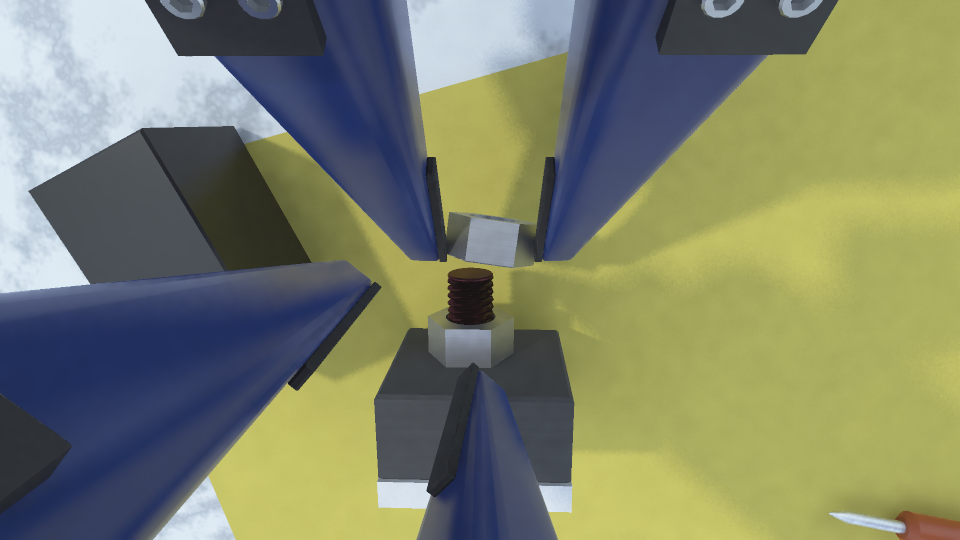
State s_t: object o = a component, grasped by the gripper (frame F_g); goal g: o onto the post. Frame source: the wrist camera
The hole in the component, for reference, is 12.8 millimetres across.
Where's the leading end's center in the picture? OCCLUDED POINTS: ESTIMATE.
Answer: x=488, y=259
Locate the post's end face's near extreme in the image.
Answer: x=469, y=279
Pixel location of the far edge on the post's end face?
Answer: x=470, y=267
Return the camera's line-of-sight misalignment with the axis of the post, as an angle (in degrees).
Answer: 75.2°
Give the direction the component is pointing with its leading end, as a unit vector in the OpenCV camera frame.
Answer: [-0.14, 0.98, 0.15]
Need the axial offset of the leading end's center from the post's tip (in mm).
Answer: 4 mm
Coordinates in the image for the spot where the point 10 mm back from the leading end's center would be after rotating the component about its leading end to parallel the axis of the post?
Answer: x=488, y=219
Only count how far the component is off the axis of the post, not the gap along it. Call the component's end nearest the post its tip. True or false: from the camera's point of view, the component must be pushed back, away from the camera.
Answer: True
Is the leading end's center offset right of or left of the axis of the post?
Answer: Right
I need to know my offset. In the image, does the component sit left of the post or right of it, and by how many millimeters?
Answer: Right of it, 5 mm
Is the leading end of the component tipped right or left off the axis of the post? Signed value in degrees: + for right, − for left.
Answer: -8.0
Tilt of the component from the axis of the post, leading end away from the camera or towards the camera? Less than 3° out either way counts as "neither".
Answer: Towards
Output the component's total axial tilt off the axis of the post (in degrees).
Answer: 9.9°
